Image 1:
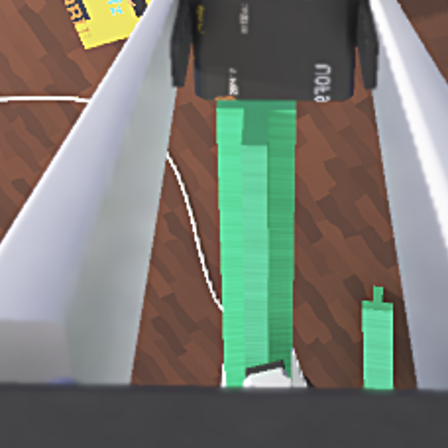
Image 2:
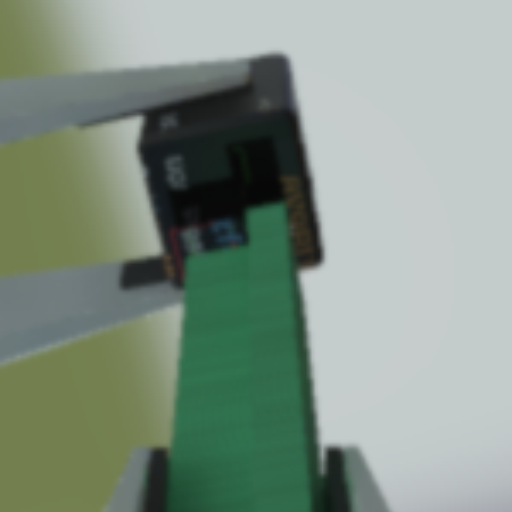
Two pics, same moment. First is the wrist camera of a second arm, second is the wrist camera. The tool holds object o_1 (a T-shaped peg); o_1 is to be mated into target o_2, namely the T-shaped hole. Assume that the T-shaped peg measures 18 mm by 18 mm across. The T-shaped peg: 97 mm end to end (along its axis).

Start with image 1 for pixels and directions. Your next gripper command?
Shift the T-shaped peg 5.6 mm to the right and 1.6 mm nearer to the camera. Then guide it straight in.
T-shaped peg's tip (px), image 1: (255, 117)
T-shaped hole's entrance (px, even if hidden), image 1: (281, 63)
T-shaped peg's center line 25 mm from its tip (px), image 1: (256, 205)
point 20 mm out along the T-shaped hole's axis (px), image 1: (280, 139)
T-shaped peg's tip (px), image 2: (242, 261)
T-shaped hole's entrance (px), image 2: (227, 199)
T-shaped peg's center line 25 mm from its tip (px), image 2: (243, 329)
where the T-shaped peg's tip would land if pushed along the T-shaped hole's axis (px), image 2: (242, 225)
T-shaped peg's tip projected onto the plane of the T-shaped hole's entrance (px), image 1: (255, 58)

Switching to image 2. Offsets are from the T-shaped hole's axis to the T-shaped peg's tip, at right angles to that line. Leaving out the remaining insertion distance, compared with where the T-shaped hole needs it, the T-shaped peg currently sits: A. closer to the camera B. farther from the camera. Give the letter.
B

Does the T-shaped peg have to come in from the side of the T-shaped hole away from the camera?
Yes
